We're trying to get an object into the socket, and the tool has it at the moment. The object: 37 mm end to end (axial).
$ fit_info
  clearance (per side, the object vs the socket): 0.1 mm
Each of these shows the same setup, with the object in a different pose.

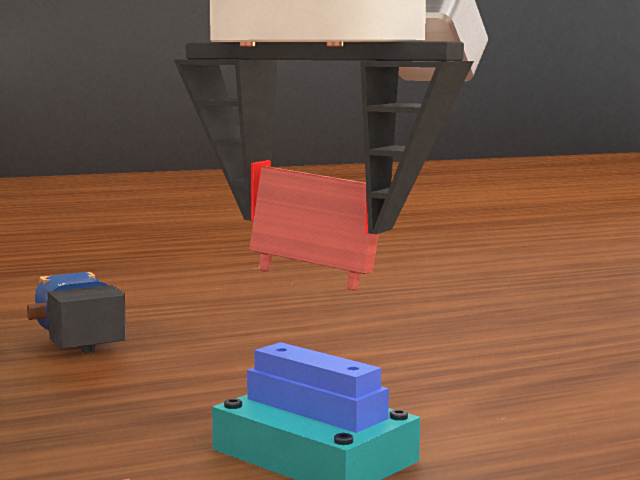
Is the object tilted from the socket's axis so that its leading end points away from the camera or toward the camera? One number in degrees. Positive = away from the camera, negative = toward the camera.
-5

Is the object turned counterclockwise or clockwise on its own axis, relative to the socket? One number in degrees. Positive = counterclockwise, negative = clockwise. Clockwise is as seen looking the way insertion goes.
16

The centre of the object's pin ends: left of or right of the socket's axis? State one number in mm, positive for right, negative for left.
-3.3

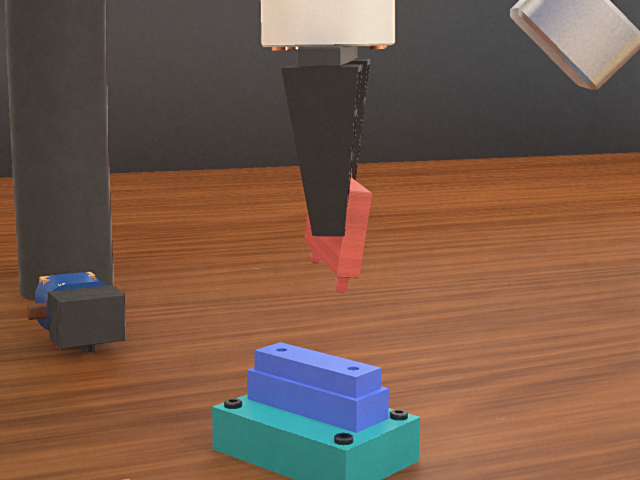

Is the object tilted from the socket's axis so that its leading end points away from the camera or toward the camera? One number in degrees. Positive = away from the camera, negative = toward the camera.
4

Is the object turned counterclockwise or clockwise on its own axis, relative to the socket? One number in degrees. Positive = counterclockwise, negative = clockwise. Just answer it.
-33

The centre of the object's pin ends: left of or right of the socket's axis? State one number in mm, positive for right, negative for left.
3.9

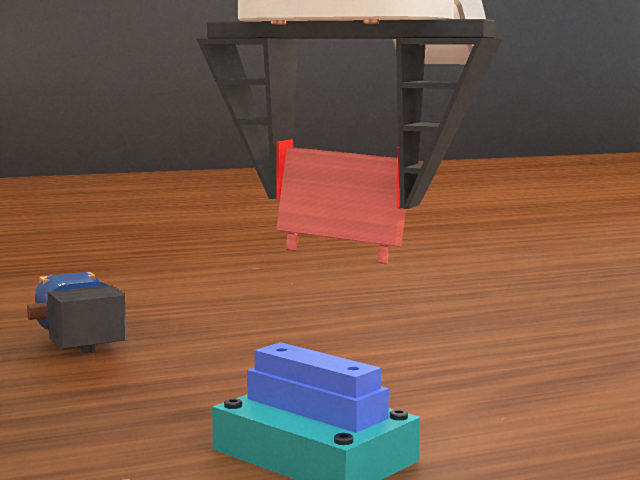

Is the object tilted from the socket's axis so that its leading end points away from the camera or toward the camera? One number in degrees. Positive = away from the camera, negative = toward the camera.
-9

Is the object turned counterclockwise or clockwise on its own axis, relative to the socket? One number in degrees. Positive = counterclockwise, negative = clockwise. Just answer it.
19

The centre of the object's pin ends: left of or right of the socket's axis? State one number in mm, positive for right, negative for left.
6.8

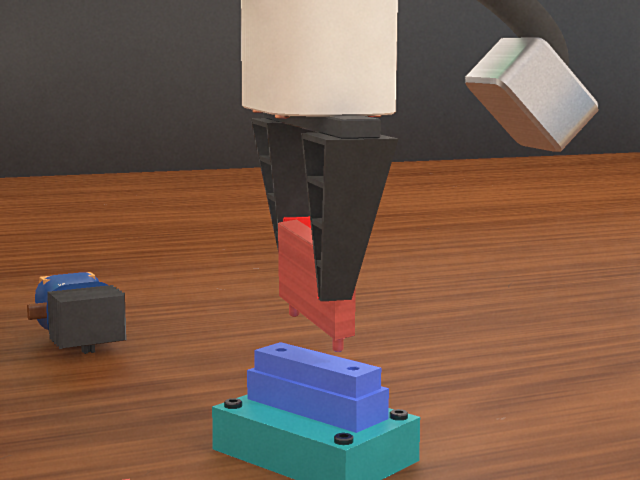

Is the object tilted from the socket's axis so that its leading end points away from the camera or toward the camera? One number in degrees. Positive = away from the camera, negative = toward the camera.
9

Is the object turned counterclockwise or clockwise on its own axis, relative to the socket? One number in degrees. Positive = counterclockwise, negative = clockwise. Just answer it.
-21

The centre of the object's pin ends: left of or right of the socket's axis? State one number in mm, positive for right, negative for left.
-0.3

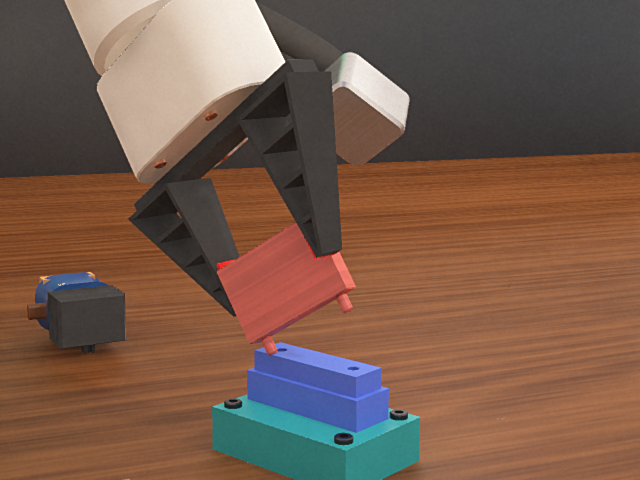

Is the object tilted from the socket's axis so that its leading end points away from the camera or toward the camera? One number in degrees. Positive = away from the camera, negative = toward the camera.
-24

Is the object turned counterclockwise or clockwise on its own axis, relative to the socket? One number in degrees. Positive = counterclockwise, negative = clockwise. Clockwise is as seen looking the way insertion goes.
17

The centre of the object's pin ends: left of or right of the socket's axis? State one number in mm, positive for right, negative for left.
-2.2

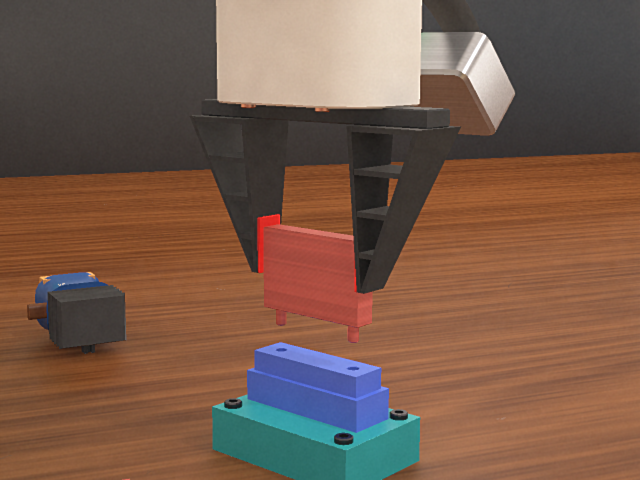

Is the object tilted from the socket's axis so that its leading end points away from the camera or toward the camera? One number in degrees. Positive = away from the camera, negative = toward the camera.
0

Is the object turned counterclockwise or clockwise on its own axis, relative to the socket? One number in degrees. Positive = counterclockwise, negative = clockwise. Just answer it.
0

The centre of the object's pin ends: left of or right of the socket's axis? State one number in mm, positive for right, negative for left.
0.0

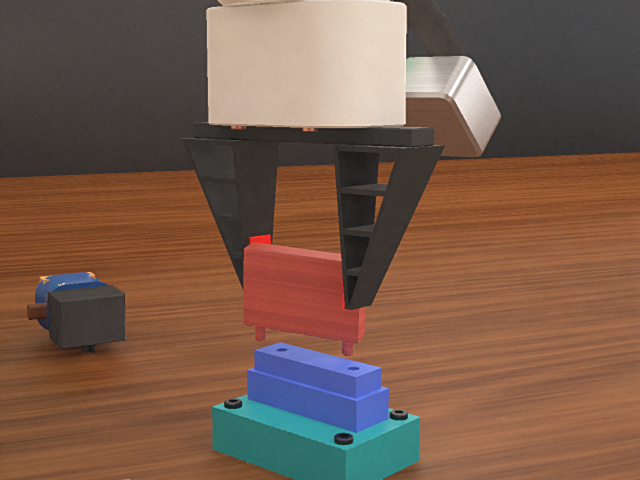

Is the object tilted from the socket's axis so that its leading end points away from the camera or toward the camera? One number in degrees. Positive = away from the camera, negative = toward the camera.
7

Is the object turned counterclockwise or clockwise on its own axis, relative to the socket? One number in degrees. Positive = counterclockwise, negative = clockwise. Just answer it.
21

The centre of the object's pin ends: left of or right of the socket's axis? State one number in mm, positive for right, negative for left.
-4.8

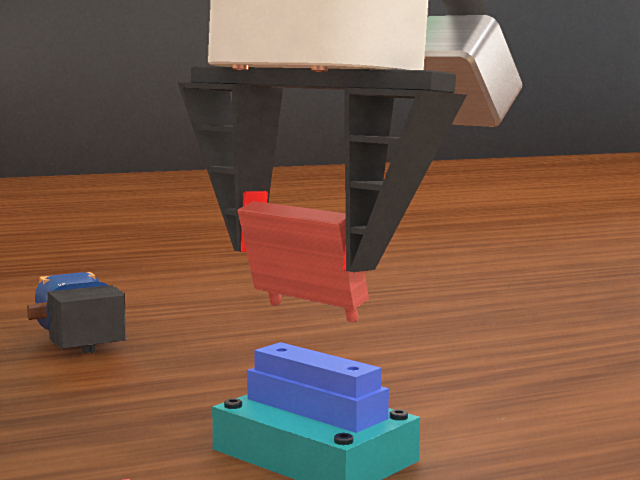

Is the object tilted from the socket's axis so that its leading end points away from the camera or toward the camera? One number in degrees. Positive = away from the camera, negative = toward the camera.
12

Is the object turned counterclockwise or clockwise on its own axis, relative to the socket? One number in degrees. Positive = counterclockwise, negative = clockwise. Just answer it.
0

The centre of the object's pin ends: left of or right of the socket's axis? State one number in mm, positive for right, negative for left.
-1.0
